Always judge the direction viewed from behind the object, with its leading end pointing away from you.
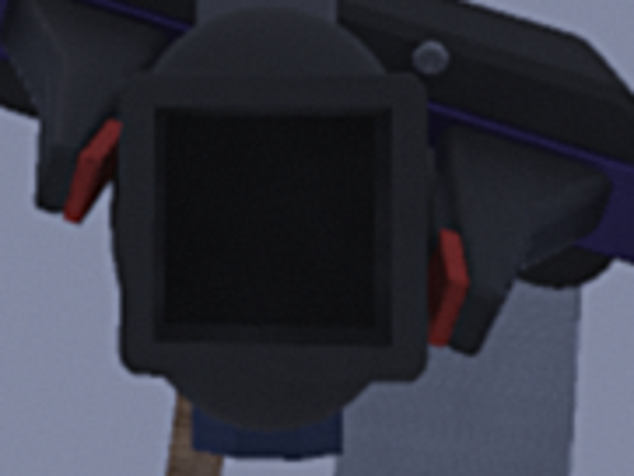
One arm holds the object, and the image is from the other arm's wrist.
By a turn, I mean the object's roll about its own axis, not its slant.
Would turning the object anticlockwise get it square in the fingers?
Yes
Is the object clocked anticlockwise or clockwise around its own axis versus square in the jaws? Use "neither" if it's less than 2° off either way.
Clockwise
